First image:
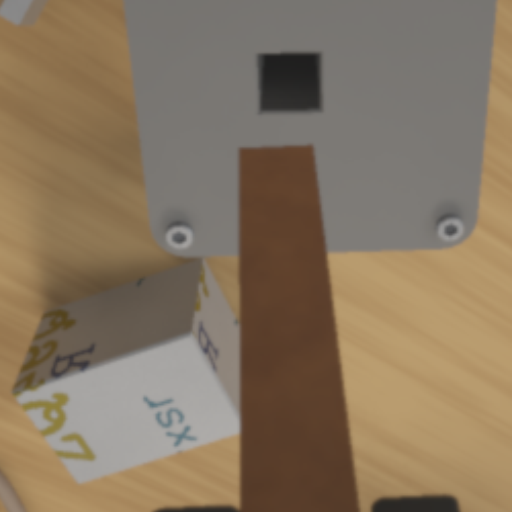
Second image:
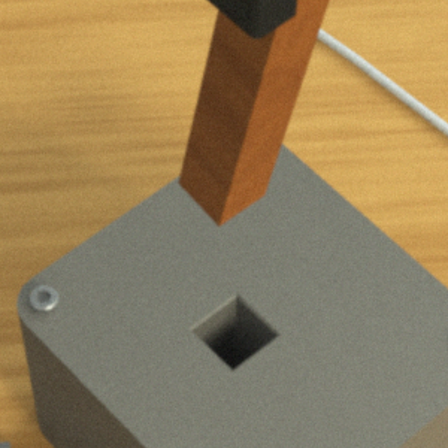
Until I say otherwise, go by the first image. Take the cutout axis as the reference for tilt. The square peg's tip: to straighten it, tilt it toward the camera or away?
Away, by 8°.
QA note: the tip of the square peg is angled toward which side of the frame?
Left
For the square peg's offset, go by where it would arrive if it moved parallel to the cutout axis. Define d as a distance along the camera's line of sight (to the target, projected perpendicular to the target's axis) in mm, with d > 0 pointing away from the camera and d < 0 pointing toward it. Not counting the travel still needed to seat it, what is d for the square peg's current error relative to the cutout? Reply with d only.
-3
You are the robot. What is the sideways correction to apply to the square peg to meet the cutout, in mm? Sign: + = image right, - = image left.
+2 mm
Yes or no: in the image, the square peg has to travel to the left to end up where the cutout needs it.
No
